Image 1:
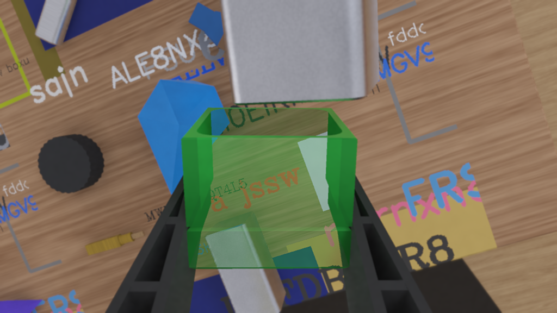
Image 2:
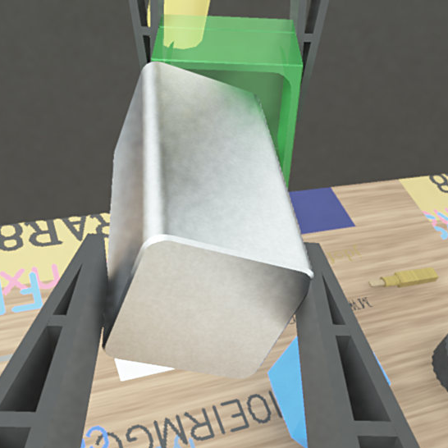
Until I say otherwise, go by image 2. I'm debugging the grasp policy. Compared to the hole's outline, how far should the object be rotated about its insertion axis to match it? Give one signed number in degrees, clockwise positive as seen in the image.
-20°

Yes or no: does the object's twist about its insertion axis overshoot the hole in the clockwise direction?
Yes

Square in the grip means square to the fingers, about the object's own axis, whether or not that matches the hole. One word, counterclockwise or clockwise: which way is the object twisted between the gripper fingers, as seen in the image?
clockwise

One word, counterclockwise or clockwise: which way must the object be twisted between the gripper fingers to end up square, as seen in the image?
counterclockwise

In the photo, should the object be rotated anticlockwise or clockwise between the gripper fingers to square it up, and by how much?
It should be rotated 19° anticlockwise between the fingers.

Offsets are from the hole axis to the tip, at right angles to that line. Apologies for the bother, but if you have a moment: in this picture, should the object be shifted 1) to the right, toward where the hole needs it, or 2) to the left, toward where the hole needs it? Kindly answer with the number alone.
1

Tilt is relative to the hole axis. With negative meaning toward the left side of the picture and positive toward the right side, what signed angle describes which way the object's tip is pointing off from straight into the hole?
-6°

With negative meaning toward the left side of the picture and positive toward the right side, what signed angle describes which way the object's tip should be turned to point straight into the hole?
+6°

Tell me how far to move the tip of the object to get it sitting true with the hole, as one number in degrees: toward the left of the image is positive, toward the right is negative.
-6°

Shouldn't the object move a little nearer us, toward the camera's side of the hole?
No

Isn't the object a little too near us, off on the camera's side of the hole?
Yes

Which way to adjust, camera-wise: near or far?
Far.
